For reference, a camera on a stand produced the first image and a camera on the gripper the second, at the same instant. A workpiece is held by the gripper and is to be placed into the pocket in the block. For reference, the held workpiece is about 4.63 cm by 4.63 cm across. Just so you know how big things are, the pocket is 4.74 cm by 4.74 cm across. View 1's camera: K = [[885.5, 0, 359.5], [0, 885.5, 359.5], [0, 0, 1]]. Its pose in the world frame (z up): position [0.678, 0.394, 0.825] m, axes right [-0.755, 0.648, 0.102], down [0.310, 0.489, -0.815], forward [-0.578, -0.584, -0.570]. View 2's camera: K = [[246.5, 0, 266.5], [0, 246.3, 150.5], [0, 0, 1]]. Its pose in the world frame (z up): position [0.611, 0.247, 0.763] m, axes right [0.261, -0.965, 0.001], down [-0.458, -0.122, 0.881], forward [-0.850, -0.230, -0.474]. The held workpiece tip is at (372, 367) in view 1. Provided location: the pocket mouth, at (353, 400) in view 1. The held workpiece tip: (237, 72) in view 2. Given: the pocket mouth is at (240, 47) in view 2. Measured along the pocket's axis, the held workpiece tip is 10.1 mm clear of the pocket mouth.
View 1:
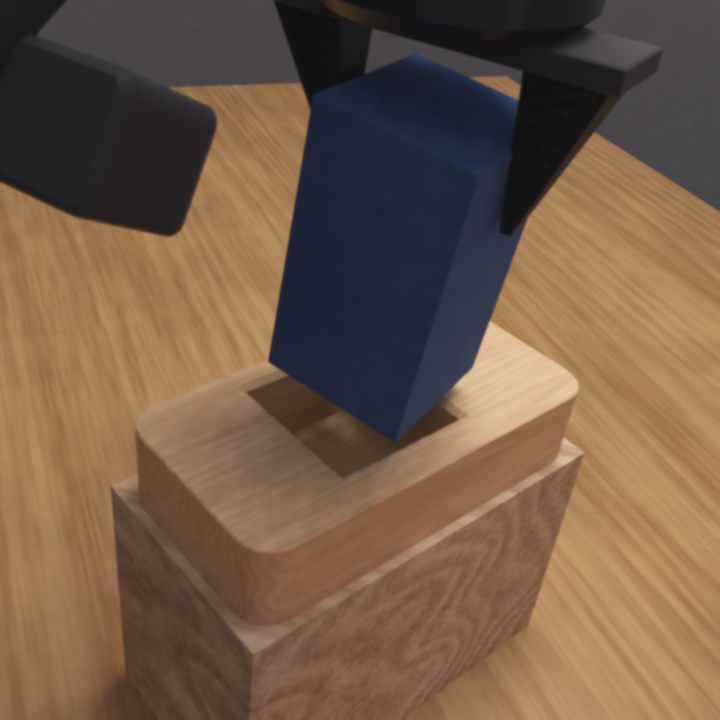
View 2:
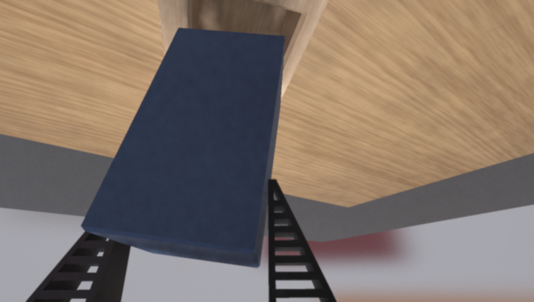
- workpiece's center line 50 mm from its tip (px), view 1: (409, 231)
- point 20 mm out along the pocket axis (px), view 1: (359, 347)
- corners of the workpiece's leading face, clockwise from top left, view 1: (271, 364), (355, 304), (468, 370), (393, 441)
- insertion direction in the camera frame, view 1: [-0.10, 0.82, 0.57]
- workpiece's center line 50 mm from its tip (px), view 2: (214, 158)
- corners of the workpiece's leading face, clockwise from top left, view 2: (181, 28), (283, 36), (279, 105), (204, 97)
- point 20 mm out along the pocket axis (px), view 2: (238, 76)
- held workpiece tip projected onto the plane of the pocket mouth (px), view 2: (238, 58)
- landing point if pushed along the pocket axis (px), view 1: (369, 393)
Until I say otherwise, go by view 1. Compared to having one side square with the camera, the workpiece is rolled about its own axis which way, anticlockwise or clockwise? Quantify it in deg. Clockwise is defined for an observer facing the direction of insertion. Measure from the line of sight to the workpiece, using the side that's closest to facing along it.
clockwise, 24 deg
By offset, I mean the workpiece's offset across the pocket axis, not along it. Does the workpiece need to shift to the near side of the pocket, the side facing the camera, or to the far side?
near
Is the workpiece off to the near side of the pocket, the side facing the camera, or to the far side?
far
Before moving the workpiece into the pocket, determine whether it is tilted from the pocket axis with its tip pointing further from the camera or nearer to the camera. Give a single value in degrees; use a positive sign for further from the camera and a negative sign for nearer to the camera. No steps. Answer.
5
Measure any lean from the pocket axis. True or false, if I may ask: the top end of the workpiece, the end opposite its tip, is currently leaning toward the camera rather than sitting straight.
True
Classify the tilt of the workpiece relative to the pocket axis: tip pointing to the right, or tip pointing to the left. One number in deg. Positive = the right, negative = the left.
-6
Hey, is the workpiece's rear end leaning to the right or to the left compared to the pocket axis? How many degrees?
right, 6 deg
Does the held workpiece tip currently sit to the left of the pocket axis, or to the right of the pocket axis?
right
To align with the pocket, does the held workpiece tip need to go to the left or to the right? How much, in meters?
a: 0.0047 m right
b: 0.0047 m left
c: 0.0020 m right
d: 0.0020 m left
b
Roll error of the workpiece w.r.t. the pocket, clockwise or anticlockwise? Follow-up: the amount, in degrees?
anticlockwise, 15 deg
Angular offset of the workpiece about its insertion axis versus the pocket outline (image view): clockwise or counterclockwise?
counterclockwise
